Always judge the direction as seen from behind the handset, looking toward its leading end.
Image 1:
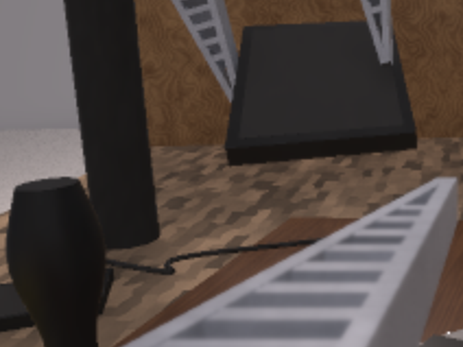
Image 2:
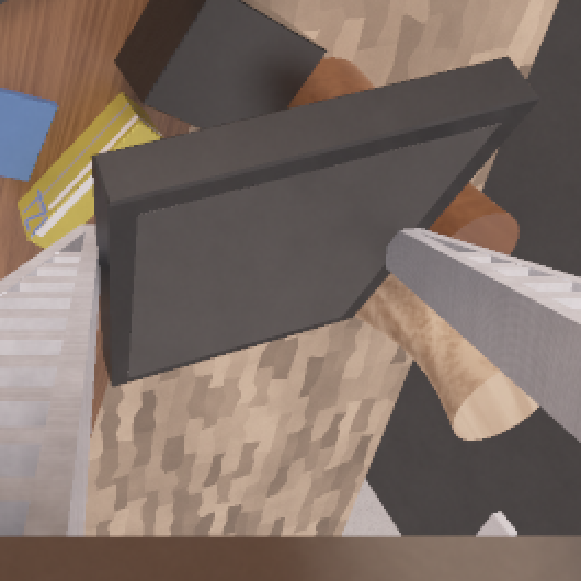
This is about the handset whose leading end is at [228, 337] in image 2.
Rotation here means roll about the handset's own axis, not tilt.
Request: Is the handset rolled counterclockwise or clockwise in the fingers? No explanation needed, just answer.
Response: counterclockwise
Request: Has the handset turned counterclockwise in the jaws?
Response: yes
